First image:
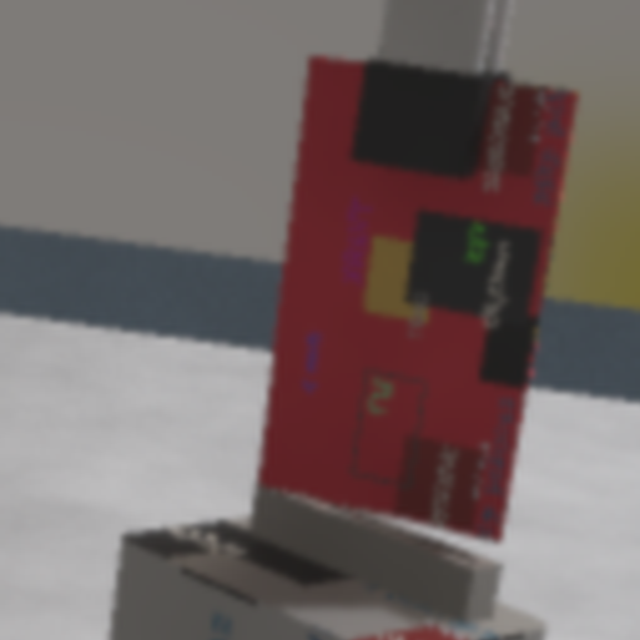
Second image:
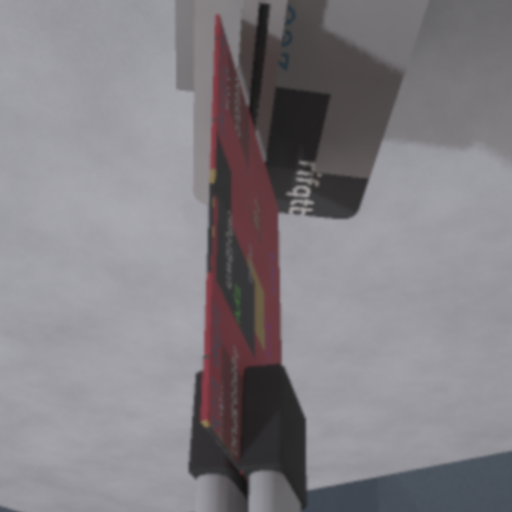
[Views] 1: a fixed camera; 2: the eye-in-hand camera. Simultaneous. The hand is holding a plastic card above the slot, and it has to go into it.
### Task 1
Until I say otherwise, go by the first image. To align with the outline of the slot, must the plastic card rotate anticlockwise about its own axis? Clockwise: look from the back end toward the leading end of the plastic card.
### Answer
no
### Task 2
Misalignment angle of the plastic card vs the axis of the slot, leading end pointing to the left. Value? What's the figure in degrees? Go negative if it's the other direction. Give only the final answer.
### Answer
-1
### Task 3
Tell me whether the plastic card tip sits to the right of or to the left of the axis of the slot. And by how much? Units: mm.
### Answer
0.0 mm
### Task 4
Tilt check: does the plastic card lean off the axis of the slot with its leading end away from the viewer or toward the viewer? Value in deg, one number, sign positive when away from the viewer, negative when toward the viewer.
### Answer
1
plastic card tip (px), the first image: (375, 513)
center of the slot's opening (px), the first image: (374, 521)
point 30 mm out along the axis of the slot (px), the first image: (398, 375)
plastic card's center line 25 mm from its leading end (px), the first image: (393, 392)
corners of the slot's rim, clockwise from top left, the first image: (275, 484), (283, 483), (481, 561), (473, 562)
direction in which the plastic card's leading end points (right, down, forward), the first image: [-0.06, 0.91, 0.42]
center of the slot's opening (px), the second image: (252, 122)
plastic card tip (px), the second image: (251, 127)
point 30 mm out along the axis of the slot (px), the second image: (247, 224)
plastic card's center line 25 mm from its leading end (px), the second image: (252, 212)
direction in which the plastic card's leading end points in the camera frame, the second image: [-0.03, -0.91, 0.42]
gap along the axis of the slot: 1.6 mm
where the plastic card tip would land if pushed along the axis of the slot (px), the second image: (252, 122)
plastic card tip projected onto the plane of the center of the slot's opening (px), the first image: (374, 521)
